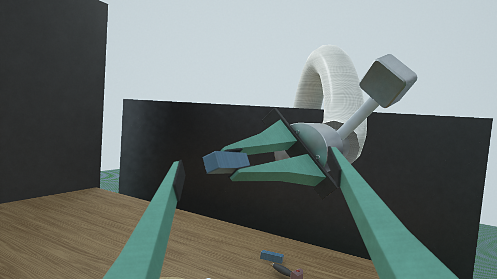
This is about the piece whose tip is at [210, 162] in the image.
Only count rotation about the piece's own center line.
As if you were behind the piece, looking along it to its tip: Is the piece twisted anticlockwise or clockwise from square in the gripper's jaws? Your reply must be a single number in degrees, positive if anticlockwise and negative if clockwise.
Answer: 17

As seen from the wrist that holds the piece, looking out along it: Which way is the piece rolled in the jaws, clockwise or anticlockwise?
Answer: anticlockwise

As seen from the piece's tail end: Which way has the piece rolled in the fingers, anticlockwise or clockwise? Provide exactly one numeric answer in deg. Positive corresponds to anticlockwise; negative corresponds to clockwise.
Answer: 17

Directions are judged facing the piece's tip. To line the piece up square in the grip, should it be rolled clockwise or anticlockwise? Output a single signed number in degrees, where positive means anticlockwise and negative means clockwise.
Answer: 17
